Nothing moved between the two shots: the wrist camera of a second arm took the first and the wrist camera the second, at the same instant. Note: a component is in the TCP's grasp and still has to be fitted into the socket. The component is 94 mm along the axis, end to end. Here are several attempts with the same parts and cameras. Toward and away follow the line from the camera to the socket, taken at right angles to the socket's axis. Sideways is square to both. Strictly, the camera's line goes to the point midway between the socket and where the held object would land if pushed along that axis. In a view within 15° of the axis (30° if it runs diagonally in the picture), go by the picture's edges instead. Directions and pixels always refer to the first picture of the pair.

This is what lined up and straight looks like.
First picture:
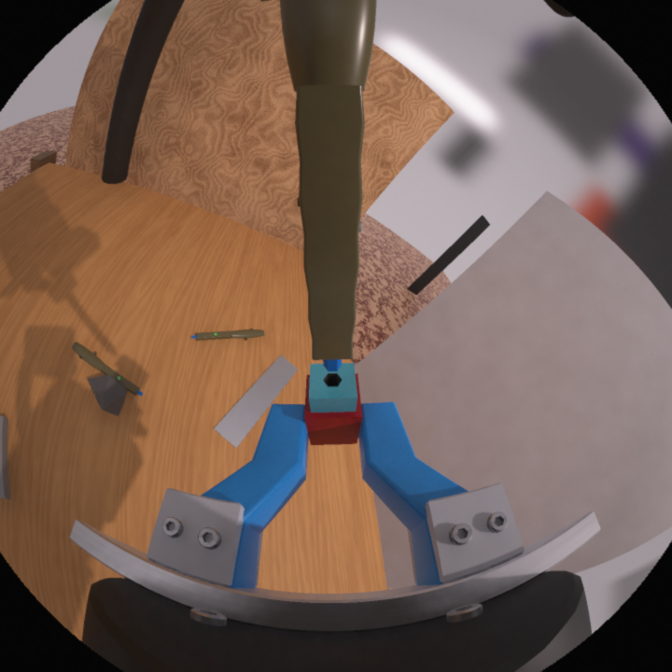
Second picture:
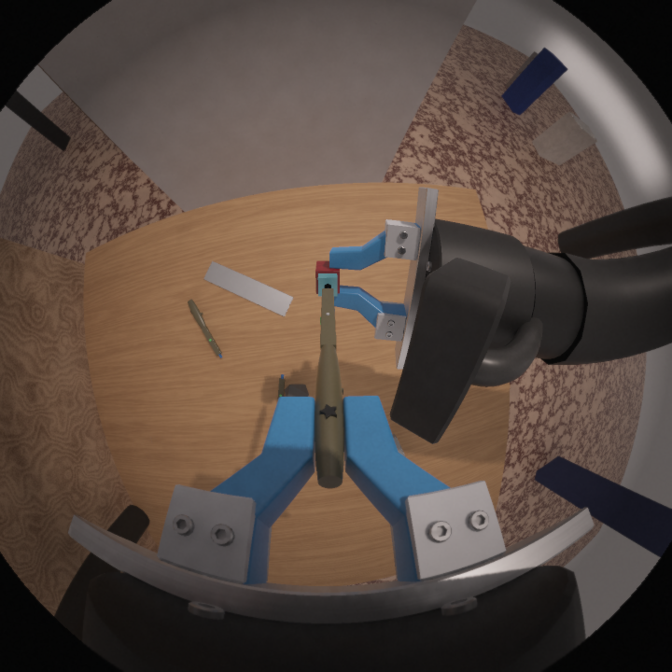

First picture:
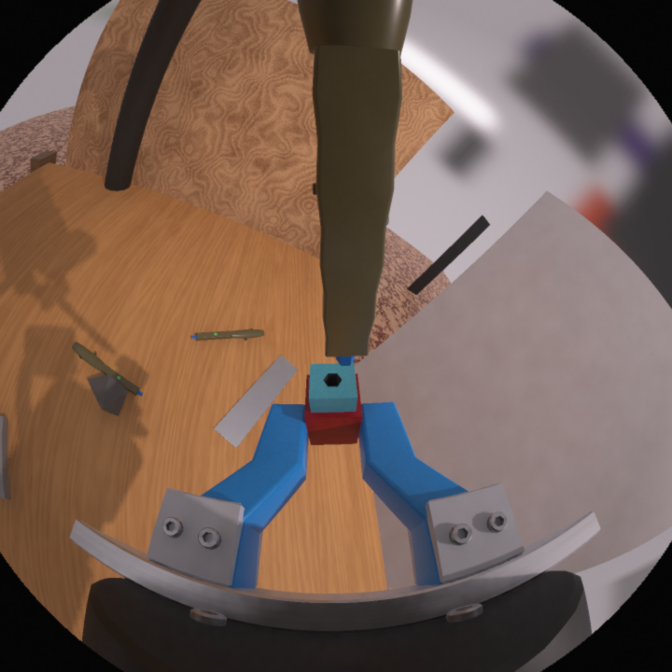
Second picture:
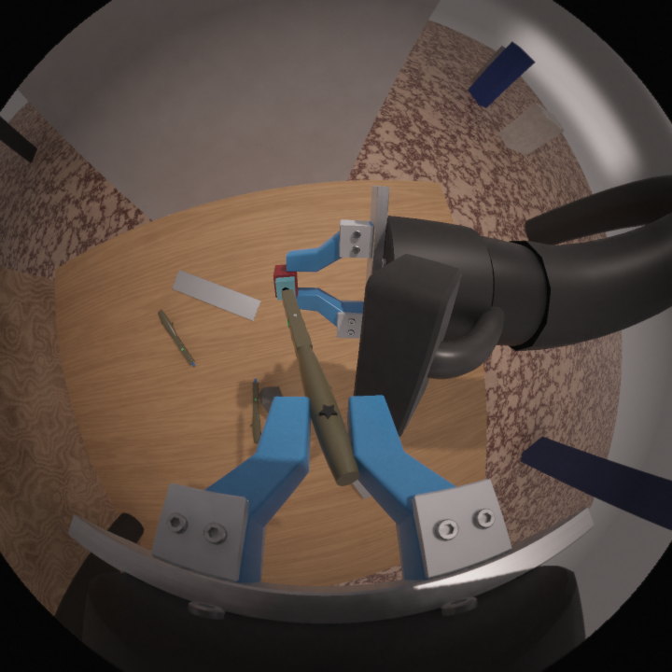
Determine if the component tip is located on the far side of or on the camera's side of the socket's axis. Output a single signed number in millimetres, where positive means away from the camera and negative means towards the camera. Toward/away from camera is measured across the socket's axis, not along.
-1
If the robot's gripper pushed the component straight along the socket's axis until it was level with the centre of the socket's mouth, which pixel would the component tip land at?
[344, 382]

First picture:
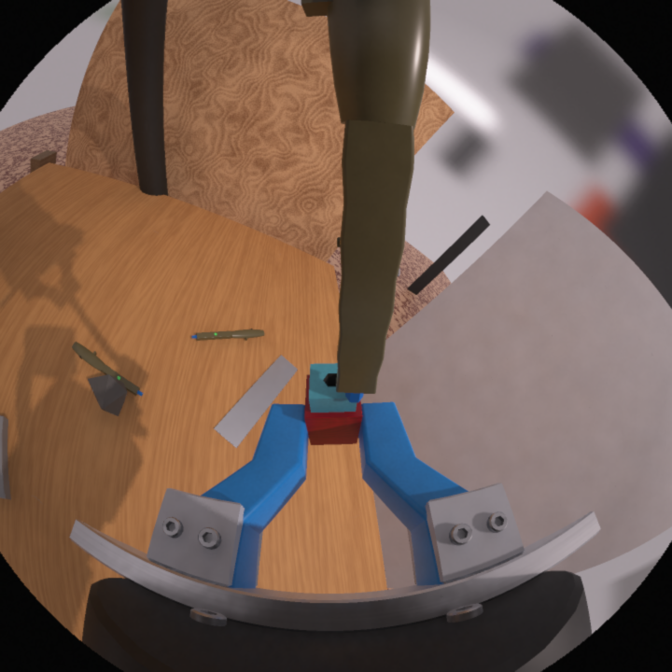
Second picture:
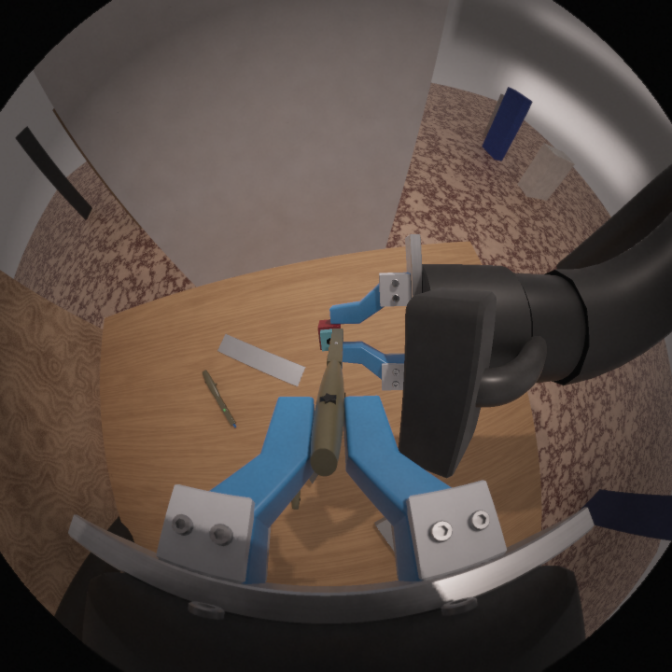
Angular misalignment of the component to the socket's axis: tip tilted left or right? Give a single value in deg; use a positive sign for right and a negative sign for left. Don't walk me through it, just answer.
-1
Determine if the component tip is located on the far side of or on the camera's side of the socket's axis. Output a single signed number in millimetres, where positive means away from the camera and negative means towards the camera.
-4
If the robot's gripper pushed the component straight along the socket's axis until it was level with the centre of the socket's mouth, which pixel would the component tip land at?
[354, 397]

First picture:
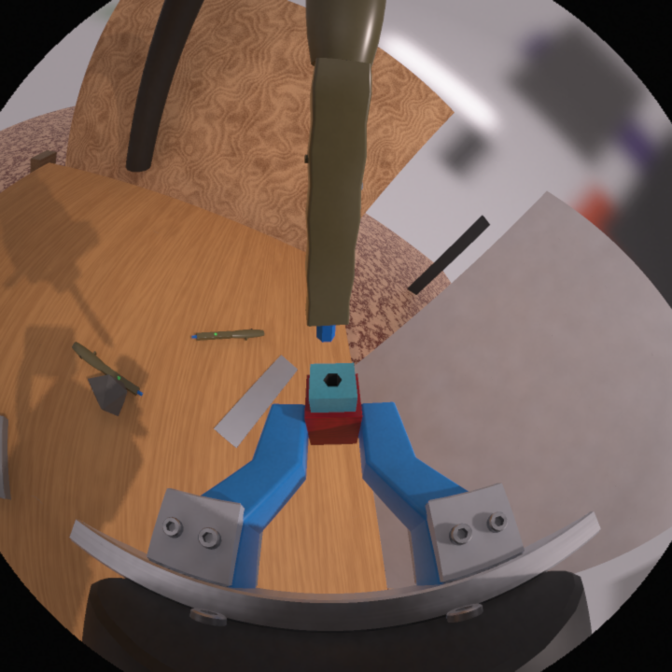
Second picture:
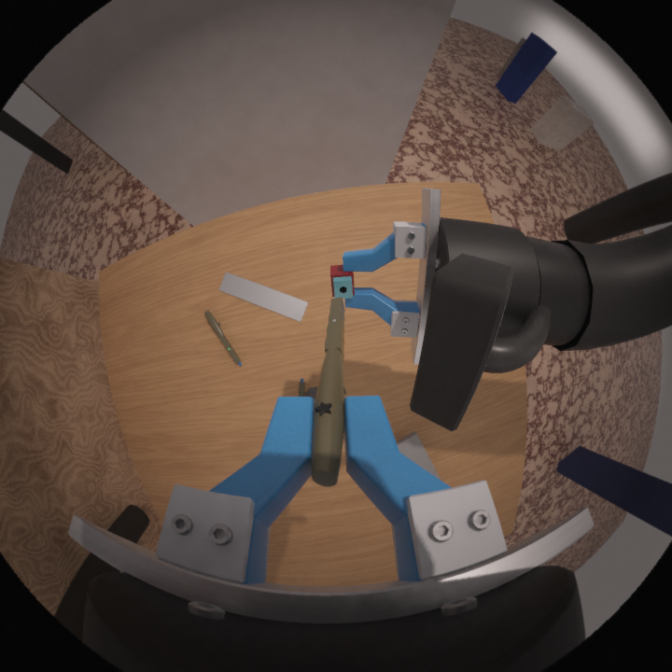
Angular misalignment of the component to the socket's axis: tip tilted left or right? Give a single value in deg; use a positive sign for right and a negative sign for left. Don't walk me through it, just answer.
-4
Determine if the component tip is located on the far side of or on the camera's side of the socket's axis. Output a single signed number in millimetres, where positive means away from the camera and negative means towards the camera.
3
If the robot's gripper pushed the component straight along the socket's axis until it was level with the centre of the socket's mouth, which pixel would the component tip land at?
[326, 369]

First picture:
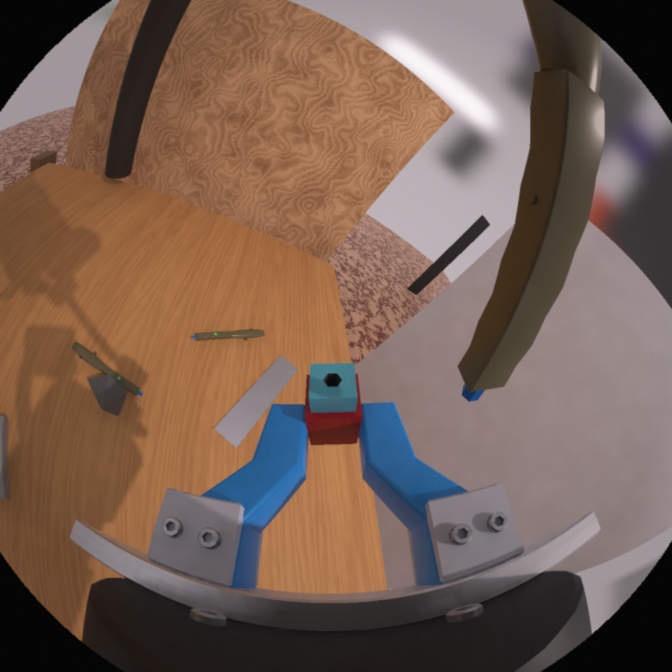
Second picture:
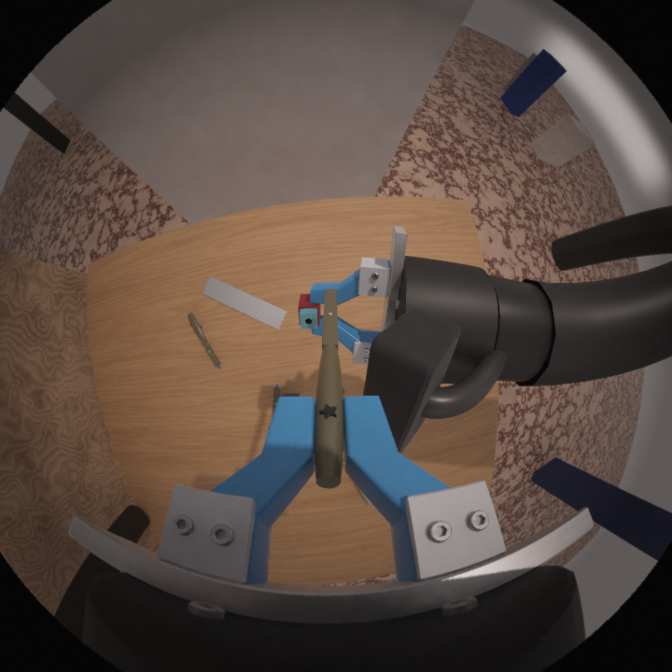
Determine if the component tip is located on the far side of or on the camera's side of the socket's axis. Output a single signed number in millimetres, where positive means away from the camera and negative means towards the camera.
-1
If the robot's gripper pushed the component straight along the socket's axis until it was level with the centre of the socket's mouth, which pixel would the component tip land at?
[449, 422]
